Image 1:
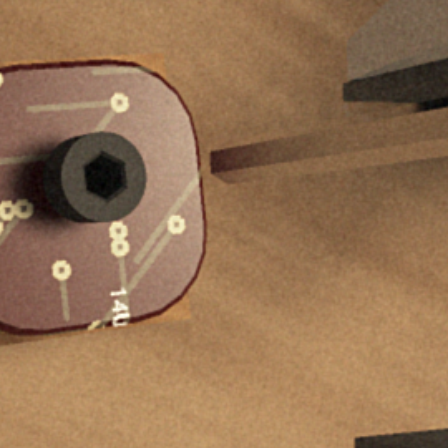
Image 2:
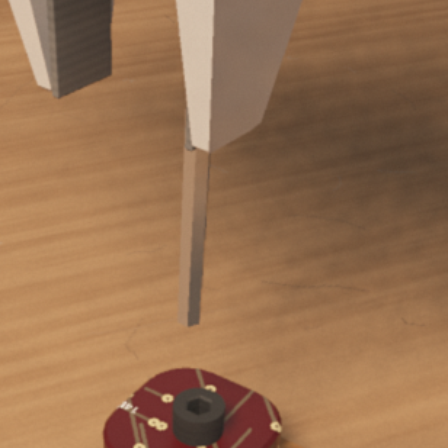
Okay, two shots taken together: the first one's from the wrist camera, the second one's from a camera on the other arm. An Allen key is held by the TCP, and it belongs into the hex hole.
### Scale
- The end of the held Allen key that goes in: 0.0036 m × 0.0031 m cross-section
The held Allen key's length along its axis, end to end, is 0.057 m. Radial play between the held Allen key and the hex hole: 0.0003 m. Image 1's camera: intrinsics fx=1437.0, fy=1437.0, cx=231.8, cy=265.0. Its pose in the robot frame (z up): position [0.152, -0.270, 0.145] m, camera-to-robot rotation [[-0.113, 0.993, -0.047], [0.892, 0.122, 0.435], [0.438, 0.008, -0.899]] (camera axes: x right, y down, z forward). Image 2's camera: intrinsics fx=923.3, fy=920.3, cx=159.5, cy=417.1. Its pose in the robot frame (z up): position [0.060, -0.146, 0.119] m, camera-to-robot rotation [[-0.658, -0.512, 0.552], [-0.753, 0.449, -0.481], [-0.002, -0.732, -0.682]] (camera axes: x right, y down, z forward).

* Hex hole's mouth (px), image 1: (104, 176)
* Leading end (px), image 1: (226, 162)
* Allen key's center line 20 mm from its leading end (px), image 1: (345, 143)
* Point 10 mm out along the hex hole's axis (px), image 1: (145, 171)
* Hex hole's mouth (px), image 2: (198, 405)
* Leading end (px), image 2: (189, 320)
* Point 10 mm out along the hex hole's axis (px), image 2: (200, 357)
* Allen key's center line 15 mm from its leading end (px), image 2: (193, 230)
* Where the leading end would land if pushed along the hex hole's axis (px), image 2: (186, 416)
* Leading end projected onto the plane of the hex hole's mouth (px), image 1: (138, 174)
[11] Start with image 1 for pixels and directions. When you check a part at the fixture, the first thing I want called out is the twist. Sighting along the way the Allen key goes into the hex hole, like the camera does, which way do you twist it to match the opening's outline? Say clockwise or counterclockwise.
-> counterclockwise
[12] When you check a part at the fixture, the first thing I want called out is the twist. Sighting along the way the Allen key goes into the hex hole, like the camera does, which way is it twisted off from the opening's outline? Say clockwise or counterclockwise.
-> clockwise
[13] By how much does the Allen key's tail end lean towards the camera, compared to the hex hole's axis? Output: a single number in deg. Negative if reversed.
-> 1
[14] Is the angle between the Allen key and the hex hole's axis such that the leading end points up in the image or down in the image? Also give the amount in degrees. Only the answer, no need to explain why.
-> 1° down
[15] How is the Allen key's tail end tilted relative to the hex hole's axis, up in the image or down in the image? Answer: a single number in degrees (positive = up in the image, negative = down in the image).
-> 1
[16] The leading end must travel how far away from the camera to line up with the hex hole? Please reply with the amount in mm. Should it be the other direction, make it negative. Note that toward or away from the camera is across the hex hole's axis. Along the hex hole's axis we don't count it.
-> -3.5
